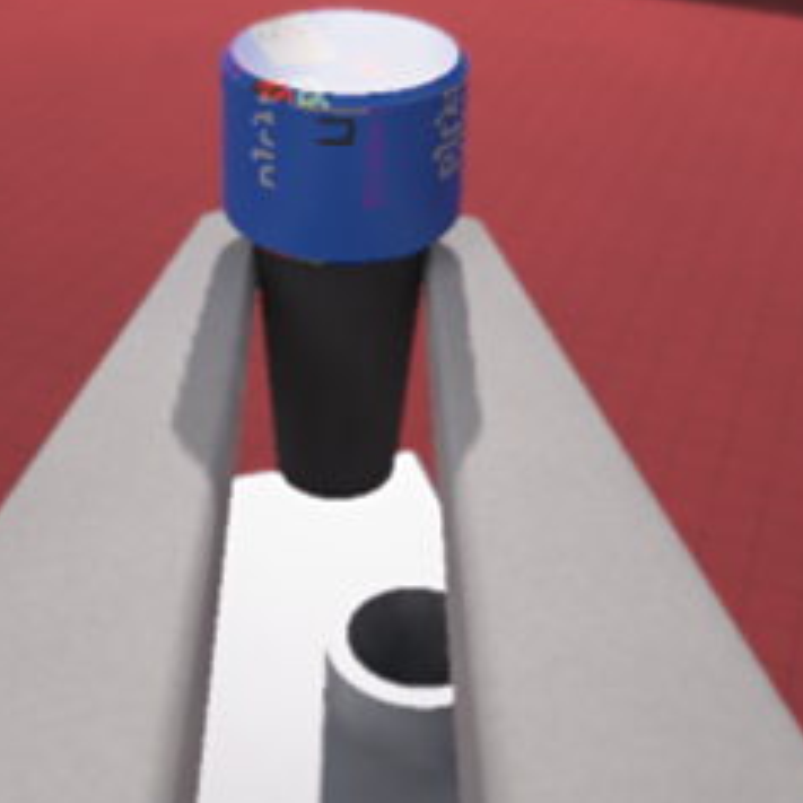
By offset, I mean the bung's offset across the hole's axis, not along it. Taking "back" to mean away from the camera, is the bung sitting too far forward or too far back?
too far forward
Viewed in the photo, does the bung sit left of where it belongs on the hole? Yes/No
Yes
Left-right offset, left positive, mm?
9.6 mm
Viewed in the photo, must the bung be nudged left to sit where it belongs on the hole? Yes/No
No
